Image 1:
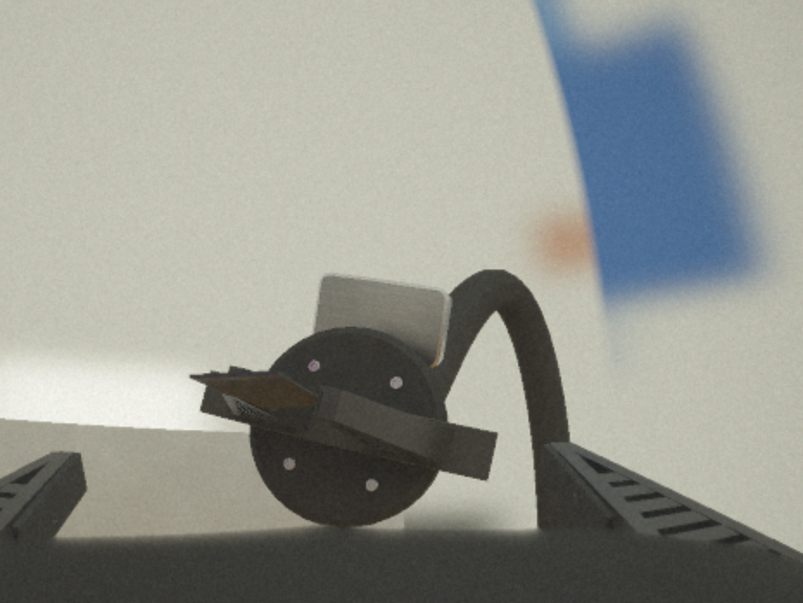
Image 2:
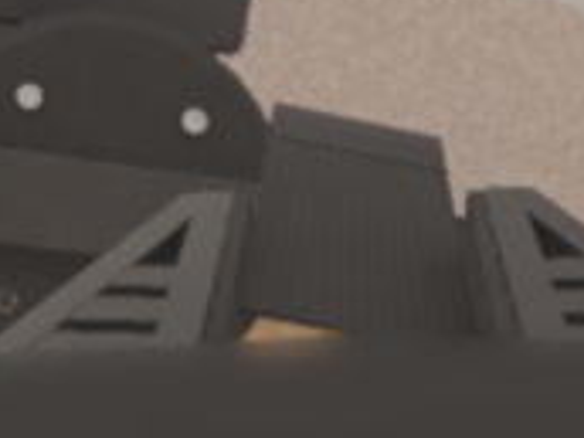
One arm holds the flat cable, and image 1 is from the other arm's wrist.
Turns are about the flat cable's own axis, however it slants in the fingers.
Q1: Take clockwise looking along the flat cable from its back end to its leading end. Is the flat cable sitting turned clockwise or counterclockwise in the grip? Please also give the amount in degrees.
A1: Clockwise, 14 degrees
